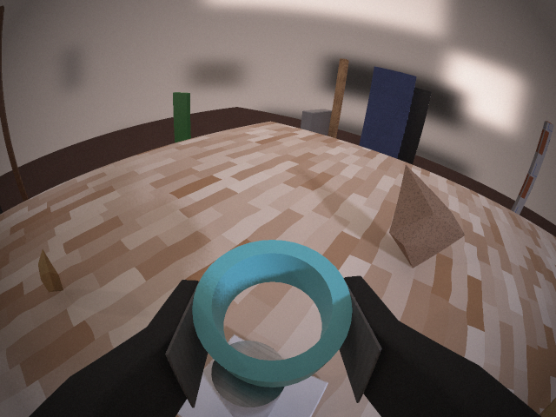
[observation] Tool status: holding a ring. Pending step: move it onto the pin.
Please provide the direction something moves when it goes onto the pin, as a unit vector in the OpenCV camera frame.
[-0.09, 0.84, 0.54]
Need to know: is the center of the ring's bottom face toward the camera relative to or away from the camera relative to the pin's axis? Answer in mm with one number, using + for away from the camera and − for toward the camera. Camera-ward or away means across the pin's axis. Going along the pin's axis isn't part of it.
16.2
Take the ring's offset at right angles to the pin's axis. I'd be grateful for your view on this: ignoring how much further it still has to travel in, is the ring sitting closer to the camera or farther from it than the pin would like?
farther
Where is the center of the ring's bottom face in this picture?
x=272, y=323
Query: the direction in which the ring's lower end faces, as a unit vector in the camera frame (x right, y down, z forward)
[-0.01, 0.74, 0.67]
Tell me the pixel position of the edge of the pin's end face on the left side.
x=212, y=366
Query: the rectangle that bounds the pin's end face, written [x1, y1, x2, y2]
[211, 340, 286, 407]
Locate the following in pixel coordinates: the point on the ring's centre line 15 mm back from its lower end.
x=272, y=304
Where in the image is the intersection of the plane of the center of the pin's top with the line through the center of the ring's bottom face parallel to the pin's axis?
x=271, y=330
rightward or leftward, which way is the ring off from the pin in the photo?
rightward
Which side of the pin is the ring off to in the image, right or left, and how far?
Right, 5.7 mm
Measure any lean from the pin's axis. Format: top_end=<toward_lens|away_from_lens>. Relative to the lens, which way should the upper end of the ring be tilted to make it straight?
top_end=away_from_lens
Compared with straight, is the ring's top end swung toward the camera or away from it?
The top end is swung toward the camera.
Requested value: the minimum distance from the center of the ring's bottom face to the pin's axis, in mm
17.2 mm
